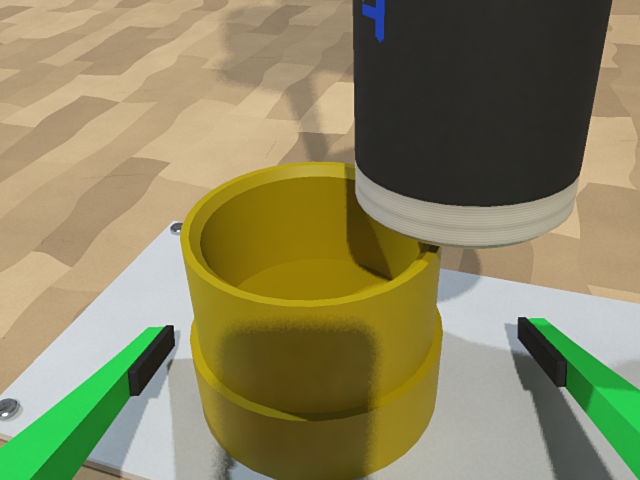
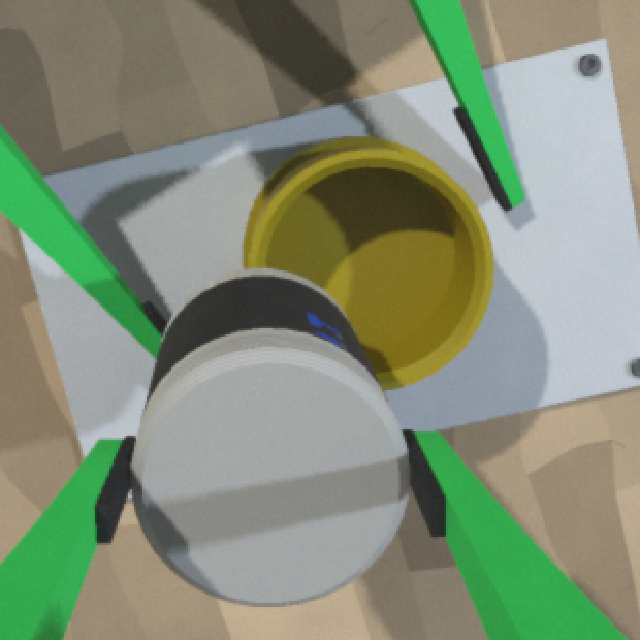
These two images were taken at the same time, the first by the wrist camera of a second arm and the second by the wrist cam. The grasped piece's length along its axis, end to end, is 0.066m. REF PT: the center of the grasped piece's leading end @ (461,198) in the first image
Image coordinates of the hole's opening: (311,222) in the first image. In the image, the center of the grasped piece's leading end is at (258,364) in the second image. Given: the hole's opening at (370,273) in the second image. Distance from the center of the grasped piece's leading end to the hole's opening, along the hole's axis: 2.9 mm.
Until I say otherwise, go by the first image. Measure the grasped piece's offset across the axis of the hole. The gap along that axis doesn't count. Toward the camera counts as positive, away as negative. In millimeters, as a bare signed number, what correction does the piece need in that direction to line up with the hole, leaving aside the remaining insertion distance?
6.5

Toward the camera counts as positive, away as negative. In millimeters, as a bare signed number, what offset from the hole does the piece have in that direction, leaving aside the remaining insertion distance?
-6.5

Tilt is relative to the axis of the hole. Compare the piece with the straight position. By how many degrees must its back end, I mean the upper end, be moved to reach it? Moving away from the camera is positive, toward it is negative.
-3°

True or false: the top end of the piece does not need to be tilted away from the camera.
True
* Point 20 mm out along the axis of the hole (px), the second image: (380,289)
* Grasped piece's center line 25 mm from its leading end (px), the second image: (262,401)
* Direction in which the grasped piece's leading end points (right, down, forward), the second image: [-0.02, -0.24, 0.97]
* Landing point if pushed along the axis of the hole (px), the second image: (259,361)
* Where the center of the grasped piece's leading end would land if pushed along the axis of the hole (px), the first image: (460,209)

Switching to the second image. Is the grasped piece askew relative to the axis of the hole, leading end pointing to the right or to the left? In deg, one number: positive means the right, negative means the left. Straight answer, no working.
-2
